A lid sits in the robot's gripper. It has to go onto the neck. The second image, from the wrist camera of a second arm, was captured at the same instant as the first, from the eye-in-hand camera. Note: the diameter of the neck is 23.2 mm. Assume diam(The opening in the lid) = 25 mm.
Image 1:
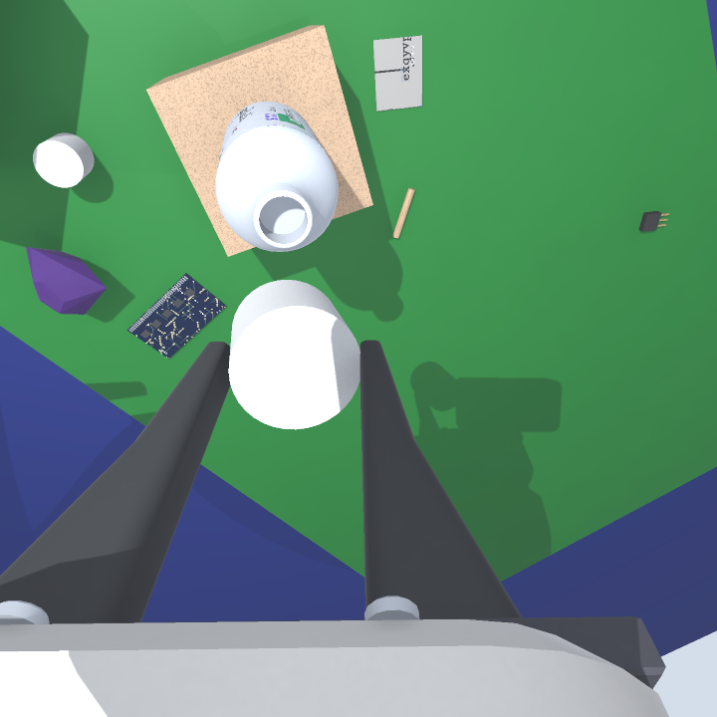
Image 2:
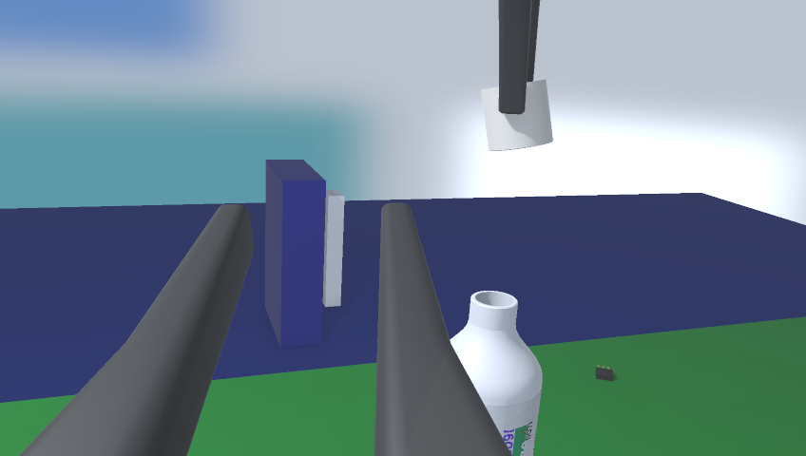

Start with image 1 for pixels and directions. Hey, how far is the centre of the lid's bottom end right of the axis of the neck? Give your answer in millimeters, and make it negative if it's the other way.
-4

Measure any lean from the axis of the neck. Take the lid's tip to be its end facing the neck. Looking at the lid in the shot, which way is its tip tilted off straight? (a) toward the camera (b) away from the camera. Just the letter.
b

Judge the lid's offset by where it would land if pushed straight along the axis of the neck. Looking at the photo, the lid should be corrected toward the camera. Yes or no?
Yes

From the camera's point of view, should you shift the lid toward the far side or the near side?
The near side
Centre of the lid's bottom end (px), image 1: (287,332)
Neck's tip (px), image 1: (283,220)
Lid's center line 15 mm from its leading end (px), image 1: (292,351)
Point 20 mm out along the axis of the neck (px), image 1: (286,238)
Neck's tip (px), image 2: (494,298)
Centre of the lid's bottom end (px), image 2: (520,145)
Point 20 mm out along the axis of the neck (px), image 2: (498,260)
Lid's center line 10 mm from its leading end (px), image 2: (517,123)
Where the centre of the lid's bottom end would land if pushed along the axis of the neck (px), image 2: (503,303)
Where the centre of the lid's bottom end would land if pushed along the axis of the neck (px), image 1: (274,234)

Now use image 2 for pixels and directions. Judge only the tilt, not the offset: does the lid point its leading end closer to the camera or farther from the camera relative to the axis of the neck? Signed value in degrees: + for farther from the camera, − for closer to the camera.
-3

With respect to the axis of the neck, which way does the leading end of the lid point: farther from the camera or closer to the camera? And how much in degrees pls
3° closer

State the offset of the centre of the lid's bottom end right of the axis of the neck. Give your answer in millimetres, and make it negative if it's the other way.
5

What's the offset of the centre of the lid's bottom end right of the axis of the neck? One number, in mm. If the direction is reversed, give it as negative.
5

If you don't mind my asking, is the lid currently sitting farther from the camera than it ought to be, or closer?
closer

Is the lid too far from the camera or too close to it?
Too close to the camera, by 4 mm.

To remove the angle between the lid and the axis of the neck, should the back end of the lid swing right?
Yes
